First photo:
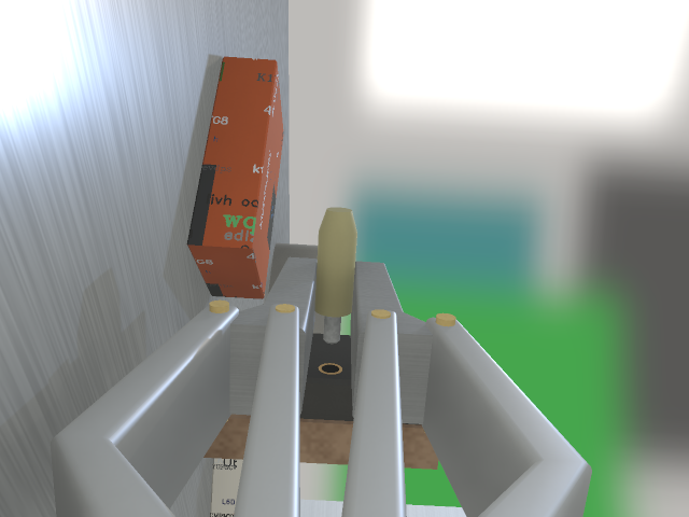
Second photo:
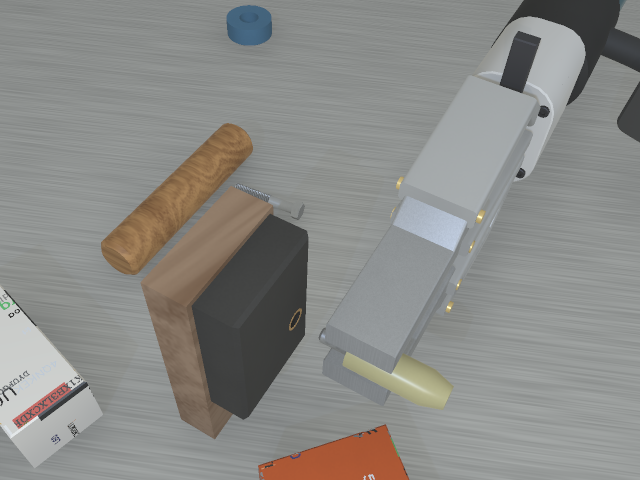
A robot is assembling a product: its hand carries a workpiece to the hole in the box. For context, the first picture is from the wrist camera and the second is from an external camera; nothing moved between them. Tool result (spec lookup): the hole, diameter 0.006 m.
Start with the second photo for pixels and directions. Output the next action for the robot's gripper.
It's lined up and straight, so slide it straight in.
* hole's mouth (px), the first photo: (330, 368)
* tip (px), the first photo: (331, 341)
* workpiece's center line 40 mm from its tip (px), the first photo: (338, 222)
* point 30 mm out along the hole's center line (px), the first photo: (335, 283)
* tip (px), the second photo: (321, 333)
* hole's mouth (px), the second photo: (295, 319)
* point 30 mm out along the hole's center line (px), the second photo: (377, 361)
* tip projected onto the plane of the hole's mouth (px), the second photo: (295, 319)
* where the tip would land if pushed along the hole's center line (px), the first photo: (329, 368)
